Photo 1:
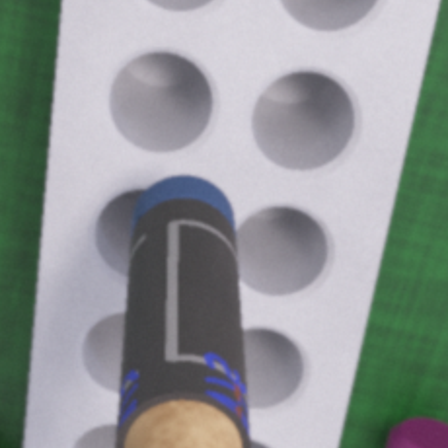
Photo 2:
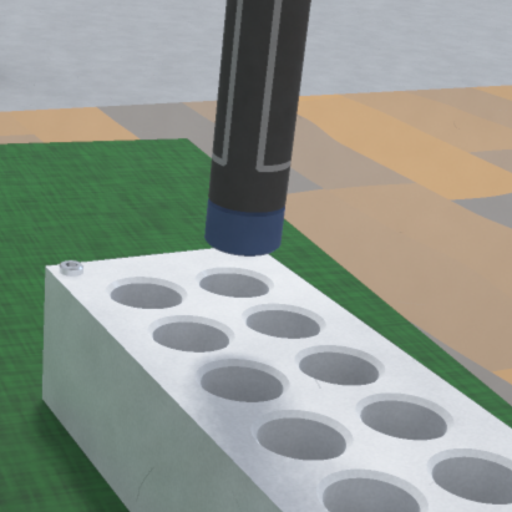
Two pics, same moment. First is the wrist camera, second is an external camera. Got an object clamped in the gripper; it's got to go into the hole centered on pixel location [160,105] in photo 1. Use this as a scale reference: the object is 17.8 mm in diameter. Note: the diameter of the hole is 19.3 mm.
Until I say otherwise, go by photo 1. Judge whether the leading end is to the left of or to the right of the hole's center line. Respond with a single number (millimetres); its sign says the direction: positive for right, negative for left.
4.5
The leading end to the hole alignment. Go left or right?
Left
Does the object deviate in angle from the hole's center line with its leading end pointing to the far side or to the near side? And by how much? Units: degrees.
0°
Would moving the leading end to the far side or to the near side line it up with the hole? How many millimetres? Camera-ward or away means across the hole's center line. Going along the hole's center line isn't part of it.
10.9 mm to the near side
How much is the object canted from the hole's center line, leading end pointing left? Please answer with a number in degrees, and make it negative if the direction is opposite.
0
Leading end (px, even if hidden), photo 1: (183, 220)
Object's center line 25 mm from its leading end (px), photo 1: (183, 285)
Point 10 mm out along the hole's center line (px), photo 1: (160, 124)
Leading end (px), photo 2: (242, 244)
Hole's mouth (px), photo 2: (191, 333)
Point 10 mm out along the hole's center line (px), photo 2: (194, 295)
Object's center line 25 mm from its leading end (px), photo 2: (253, 138)
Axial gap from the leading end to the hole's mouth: 26.7 mm
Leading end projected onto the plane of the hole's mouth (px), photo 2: (230, 347)
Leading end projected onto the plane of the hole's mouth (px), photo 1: (183, 162)
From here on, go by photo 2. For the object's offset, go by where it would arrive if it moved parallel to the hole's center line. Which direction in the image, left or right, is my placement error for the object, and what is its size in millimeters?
Right, 10.0 mm
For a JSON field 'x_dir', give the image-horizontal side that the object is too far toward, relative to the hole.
right
